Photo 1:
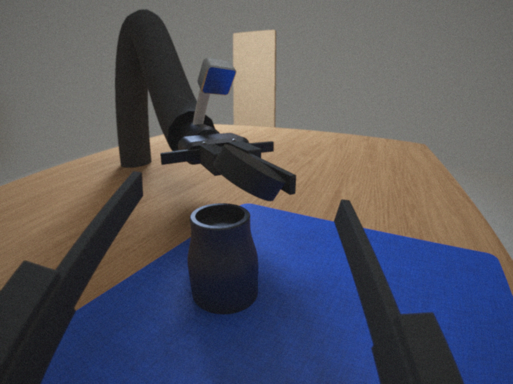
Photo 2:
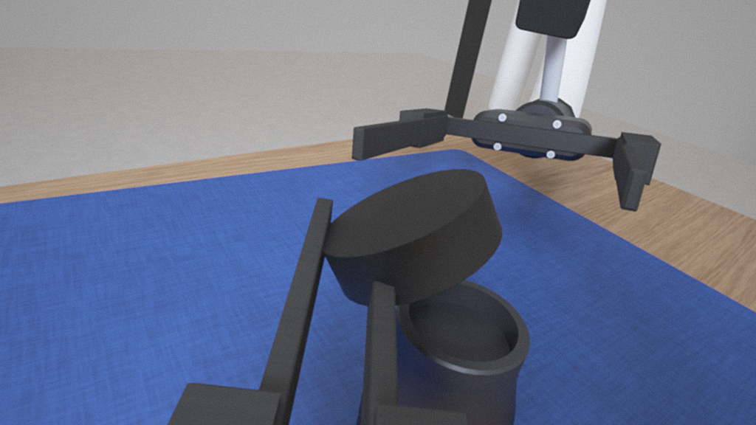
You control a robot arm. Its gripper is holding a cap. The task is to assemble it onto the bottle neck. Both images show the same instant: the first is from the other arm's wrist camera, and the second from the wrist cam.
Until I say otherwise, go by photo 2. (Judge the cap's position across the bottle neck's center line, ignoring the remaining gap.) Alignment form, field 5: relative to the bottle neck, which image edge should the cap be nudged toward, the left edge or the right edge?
Right edge
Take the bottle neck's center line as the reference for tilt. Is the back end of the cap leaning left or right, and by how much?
Left, 32°
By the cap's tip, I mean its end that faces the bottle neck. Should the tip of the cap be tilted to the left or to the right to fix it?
The tip should be tilted to the left.
